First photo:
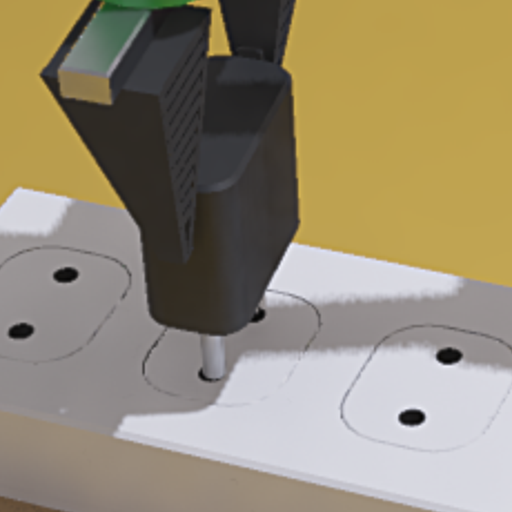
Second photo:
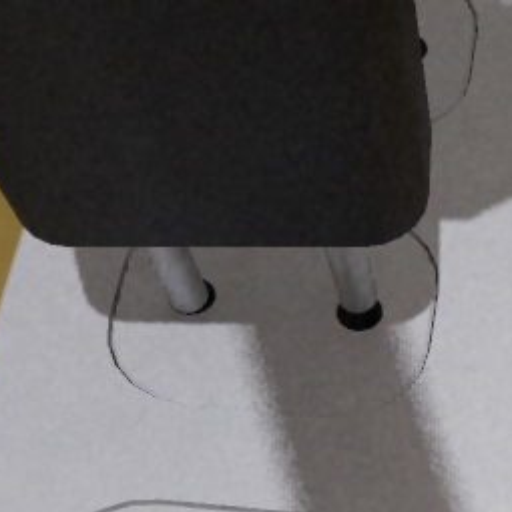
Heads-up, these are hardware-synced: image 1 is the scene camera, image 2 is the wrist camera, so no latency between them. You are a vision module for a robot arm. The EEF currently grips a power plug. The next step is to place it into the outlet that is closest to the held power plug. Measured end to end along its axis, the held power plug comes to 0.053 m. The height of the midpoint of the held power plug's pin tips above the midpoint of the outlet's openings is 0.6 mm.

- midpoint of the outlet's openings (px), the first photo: (232, 343)
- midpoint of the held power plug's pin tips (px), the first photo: (231, 341)
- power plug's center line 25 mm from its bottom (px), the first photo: (223, 240)
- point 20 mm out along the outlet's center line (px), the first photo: (222, 260)
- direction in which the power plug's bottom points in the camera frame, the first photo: [0.01, 0.72, 0.70]
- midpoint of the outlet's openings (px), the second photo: (275, 304)
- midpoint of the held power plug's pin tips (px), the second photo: (274, 299)
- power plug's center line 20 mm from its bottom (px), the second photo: (223, 155)
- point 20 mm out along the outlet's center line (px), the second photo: (234, 154)
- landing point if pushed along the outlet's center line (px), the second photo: (275, 303)
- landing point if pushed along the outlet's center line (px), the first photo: (231, 343)
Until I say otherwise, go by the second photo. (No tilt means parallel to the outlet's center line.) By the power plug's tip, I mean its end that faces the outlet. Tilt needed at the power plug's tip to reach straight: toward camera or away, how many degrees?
Toward, 2.0°
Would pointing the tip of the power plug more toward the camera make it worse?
No
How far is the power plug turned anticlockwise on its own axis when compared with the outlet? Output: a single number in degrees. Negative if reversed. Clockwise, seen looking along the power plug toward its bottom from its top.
4.9
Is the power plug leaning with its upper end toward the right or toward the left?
Its upper end is leaning toward the left.
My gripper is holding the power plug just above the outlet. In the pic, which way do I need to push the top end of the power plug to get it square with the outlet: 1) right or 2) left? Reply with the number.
1
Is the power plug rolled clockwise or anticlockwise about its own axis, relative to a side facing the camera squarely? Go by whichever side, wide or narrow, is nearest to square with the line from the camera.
clockwise
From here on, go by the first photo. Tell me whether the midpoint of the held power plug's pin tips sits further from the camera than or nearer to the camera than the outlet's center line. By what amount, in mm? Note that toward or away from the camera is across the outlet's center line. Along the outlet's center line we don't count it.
0.0 mm
